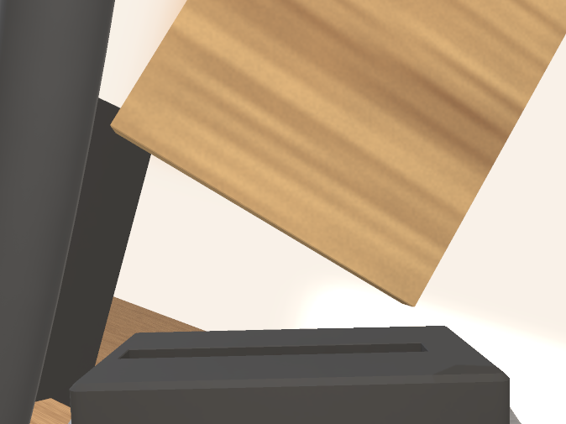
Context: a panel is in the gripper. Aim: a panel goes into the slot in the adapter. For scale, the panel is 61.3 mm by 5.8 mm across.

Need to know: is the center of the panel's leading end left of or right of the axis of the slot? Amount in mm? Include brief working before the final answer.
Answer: Leading end at [267, 222], slot at [274, 350]
Gap along the axis ≈ 27.1 mm
Pushed straight in, it lands at [271, 370]
Its miss has a component of 3.3 px left
Scale that way ≈ 5.13 px/mm
Offset = 3.3 / 5.13 = 0.6 mm
=> Left, 0.6 mm
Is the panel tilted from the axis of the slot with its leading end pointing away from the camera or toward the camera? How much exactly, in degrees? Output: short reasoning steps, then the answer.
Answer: If it were straight, the panel would be seen about 88° from end-on
It's seen about 95° from end-on
Its rear end leans 95 - 88 = 7° away from the camera, so its leading end points toward the camera
=> Toward, 7°
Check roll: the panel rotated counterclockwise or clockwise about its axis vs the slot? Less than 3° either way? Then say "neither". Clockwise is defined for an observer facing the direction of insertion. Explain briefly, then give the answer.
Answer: Across its leading end, its midline runs from [112, 129] to [408, 305]
Matched to the slot, that would run from [118, 135] to [416, 307]
So it's rolled about 9° counterclockwise
=> Counterclockwise
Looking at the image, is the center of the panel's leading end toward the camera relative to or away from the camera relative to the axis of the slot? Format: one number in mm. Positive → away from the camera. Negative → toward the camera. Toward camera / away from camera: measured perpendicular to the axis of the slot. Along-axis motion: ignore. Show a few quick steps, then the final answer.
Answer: Leading end at [267, 222], slot at [274, 350]
Gap along the axis ≈ 27.1 mm
Pushed straight in, it lands at [271, 370]
Its miss has a component of 20.4 px toward the camera
Scale that way ≈ 1.44 px/mm
Offset = 20.4 / 1.44 = 14.2 mm
=> -14.2
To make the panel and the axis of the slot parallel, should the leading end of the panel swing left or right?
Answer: Right
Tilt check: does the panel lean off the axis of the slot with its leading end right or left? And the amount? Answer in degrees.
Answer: Left, 32°
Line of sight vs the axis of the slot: 75°
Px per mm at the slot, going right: 4.8
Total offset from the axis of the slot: 14.2 mm
